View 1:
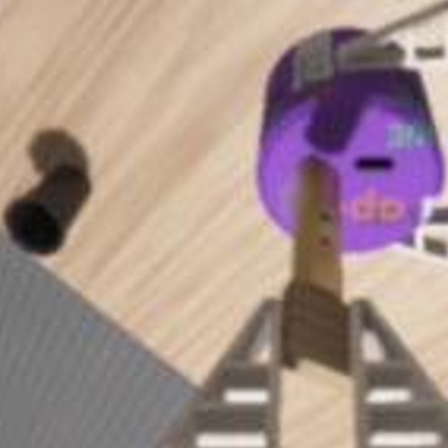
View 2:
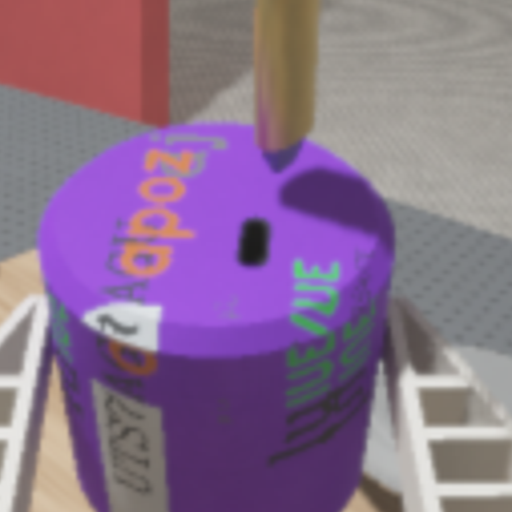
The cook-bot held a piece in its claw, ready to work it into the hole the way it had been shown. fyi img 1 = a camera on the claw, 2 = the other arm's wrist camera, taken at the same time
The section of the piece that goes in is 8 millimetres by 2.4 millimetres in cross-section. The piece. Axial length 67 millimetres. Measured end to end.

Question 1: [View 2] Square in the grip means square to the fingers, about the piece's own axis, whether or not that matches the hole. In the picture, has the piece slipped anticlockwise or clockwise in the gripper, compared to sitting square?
clockwise

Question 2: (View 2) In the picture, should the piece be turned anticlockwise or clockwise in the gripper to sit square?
anticlockwise

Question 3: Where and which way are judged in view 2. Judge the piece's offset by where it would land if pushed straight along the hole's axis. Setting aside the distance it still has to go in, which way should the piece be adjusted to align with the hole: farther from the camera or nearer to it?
Nearer

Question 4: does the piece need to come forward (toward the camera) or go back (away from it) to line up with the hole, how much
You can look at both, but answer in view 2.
forward, 12.2 mm

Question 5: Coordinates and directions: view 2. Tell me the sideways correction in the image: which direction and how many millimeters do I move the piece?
Left, 3.3 mm

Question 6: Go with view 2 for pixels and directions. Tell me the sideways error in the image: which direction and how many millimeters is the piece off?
Right, 3.3 mm

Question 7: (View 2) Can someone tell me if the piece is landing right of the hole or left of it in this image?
It's landing right of it.

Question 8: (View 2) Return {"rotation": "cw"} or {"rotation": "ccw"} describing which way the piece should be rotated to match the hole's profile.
{"rotation": "ccw"}

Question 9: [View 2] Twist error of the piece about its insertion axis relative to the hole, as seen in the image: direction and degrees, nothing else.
clockwise 30°
